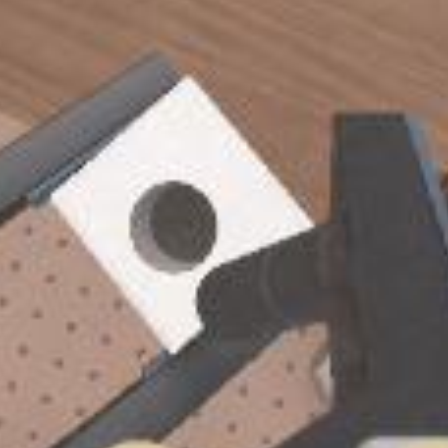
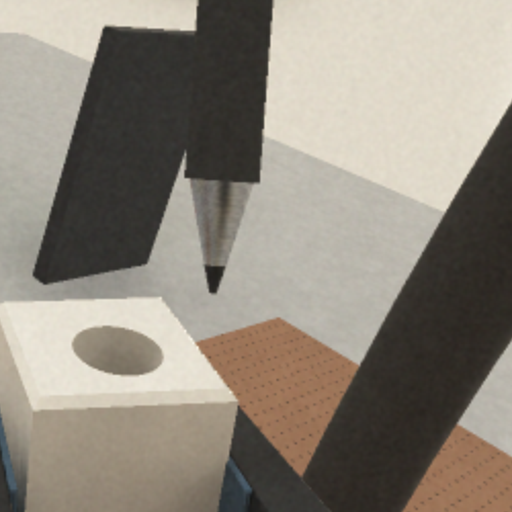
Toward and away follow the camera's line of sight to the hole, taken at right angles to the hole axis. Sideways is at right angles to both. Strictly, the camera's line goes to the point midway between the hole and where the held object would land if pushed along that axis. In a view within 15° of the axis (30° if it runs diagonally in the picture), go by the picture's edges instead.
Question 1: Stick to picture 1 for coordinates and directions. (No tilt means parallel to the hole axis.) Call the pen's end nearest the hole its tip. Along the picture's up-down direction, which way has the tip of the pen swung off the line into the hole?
Downward
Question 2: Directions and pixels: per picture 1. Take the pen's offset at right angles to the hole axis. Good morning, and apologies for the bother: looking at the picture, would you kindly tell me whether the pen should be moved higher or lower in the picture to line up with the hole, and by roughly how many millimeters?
Higher, by 9.5 mm
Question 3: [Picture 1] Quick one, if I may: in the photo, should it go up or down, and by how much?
Up, 9.5 mm
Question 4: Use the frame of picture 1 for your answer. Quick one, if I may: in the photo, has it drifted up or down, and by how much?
Down, 9.5 mm
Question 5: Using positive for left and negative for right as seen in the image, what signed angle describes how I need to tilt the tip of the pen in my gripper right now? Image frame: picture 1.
-18.2°
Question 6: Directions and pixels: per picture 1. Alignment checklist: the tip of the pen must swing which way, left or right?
right
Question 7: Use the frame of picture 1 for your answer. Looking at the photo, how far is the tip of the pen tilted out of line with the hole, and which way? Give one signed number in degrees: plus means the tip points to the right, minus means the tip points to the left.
-18.2°
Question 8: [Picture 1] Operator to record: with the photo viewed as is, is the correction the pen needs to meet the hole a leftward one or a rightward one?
Leftward
